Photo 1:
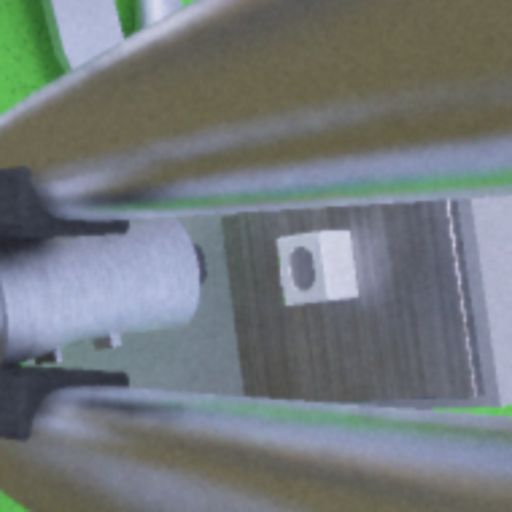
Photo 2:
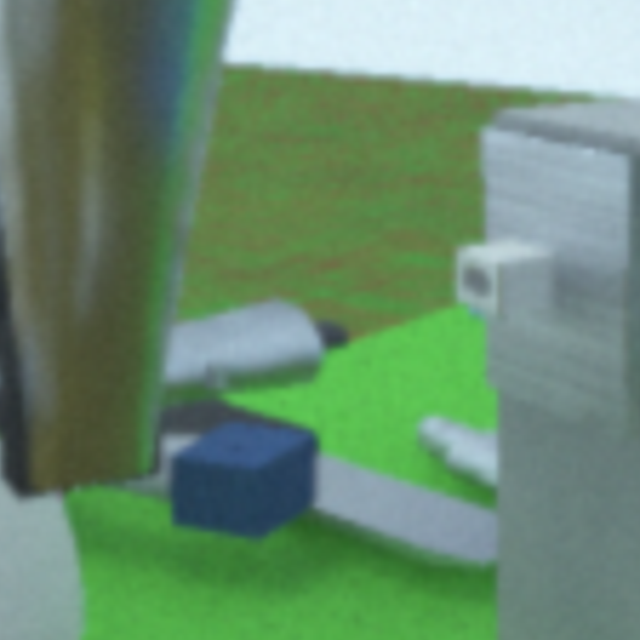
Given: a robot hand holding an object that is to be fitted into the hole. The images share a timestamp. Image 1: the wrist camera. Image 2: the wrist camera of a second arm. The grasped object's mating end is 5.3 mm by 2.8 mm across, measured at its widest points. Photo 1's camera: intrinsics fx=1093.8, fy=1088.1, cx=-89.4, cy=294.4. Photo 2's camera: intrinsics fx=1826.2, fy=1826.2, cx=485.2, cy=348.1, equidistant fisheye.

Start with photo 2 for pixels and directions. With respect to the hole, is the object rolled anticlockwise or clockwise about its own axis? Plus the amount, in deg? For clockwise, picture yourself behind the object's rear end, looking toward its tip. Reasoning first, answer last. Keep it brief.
Across its tip, its midline runs from [335, 321] to [336, 345]
Matched to the hole, that would run from [335, 321] to [336, 345]
So it's rolled about 0°
Answer: 0°
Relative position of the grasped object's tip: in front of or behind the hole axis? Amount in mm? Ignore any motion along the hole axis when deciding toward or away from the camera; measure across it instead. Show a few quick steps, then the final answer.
Photo 2: tip at [336, 333], hole at [477, 282]
Photo 1: tip at [196, 264], hole at [301, 268]
Let g be the gap along the axis, d the offset away from photo 2's camera, and s the offset downward in photo 2
s ≈ 3.2 mm
In photo 2 it looks 16.8 mm out along the axis: 0.84 g + 0.54 d = 16.8
In photo 1 it looks -1.5 mm across the axis (down is positive): -0.94 d + 0.34 s = -1.5
Solving: g = 18.2 mm, d = 2.8 mm
Answer: behind, 2.8 mm
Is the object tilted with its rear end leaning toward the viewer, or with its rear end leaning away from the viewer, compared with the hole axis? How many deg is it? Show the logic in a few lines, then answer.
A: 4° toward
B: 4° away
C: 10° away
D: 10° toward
Tip at [336, 333]
20 mm back along its center line: [183, 363]
If it were straight, that would be at [177, 360]
The difference has a component of 5.2 px toward the viewer
At about 3.64 px/mm, that's 5.2 / 3.64 = 1.4 mm
Its rear end leans asin(1.4 / 20) = 4° that way, so its tip points away from the viewer
Answer: A
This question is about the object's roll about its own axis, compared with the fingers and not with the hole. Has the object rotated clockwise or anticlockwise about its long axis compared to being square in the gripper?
anticlockwise
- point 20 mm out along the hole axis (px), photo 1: [216, 275]
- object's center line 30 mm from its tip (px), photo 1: [37, 294]
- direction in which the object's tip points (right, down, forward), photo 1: [0.74, -0.13, 0.66]
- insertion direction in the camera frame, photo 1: [0.75, -0.05, 0.66]
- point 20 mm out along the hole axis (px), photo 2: [329, 306]
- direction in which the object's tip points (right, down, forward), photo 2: [0.78, -0.16, 0.60]
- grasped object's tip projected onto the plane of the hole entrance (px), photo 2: [468, 311]
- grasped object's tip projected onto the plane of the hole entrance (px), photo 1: [274, 259]
